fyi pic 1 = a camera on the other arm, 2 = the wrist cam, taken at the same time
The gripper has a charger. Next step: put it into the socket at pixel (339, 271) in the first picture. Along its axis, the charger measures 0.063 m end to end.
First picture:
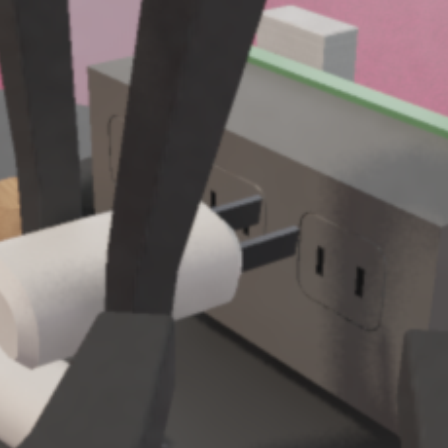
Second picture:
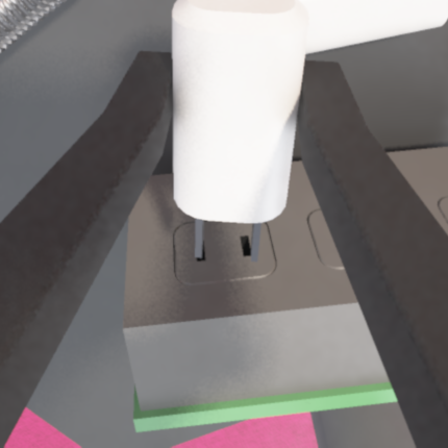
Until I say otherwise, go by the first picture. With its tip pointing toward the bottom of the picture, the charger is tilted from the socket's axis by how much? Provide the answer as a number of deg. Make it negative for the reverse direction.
2

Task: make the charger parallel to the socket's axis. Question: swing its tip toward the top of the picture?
Yes

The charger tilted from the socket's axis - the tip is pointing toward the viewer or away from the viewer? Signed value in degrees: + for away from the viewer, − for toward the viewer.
-4

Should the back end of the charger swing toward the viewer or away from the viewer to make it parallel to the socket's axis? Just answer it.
Toward

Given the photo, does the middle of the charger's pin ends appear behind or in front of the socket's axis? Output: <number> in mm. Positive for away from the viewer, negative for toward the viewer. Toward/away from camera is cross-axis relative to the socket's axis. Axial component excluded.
-10

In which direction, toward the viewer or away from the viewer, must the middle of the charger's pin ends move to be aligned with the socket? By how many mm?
Away, 10 mm

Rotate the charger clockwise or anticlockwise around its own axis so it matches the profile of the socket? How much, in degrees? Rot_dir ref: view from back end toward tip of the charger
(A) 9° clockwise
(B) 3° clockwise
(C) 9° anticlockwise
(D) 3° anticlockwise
C

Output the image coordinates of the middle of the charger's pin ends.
x=278, y=224

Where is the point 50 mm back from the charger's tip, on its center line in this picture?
x=60, y=292

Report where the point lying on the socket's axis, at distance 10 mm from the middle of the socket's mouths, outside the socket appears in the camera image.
x=306, y=284

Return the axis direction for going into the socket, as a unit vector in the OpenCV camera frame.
[0.77, -0.33, 0.55]

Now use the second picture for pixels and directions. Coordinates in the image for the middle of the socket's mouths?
x=223, y=248

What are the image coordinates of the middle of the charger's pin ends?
x=226, y=249

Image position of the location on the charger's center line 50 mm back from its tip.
x=237, y=62

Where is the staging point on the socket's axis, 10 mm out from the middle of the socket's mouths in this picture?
x=221, y=222

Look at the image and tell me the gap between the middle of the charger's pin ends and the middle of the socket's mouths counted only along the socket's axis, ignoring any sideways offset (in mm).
20 mm

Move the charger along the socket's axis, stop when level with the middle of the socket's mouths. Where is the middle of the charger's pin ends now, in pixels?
x=229, y=303

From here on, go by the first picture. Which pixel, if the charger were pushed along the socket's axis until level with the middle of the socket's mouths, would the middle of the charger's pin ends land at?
x=345, y=200
